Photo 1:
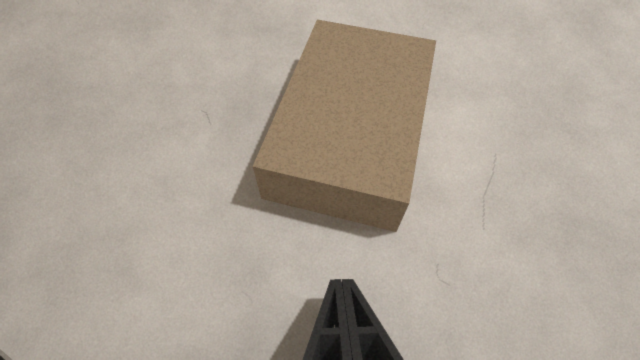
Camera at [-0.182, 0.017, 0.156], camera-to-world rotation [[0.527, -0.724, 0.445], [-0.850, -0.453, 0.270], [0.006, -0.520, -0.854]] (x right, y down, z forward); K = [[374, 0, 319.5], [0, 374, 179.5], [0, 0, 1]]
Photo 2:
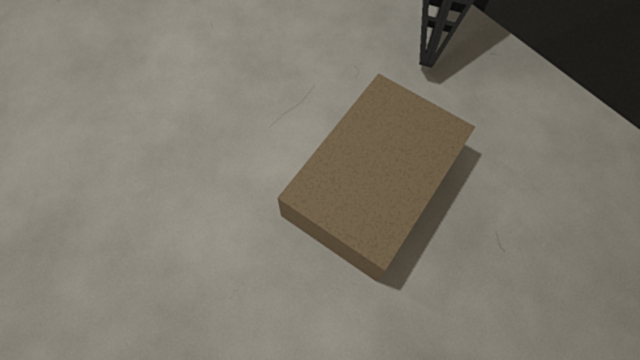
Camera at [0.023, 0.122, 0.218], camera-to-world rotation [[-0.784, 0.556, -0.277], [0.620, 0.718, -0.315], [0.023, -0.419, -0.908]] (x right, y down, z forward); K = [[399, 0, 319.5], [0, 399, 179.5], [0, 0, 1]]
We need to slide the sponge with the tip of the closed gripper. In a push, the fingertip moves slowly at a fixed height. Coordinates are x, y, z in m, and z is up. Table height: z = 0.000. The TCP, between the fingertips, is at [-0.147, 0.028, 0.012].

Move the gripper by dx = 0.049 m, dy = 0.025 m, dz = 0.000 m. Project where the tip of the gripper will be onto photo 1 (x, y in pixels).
[348, 175]

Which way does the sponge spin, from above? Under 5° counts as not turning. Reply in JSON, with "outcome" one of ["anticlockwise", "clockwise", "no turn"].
{"outcome": "no turn"}

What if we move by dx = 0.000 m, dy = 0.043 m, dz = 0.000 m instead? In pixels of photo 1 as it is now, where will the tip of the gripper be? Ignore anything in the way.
[251, 241]
